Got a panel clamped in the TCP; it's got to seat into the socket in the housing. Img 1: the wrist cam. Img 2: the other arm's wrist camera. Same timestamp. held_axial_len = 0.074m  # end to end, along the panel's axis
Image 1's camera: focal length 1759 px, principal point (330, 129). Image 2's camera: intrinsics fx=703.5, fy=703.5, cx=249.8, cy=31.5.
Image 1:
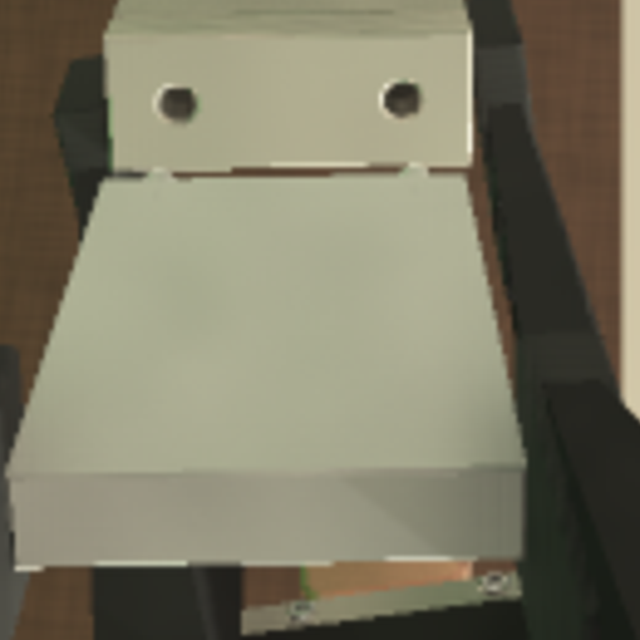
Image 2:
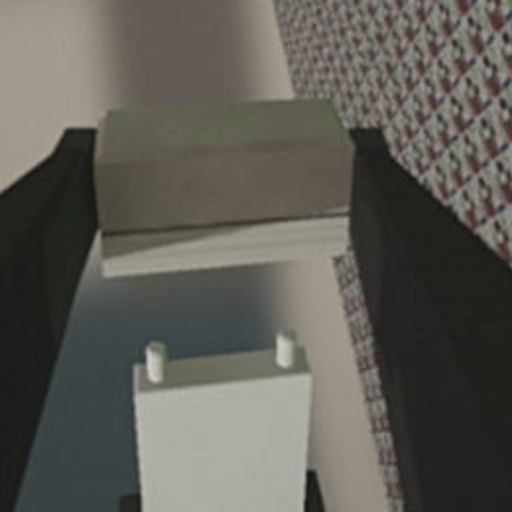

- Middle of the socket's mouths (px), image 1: (289, 102)
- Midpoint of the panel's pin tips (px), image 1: (286, 182)
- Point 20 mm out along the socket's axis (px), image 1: (286, 153)
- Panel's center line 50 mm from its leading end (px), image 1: (275, 377)
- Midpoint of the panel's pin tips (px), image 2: (222, 340)
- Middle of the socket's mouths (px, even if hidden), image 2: (222, 236)
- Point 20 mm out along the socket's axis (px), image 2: (222, 308)
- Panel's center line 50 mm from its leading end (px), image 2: (223, 486)
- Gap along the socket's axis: 29.2 mm
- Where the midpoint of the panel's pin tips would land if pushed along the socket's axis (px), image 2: (222, 237)
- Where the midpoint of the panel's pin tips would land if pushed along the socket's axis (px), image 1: (290, 104)
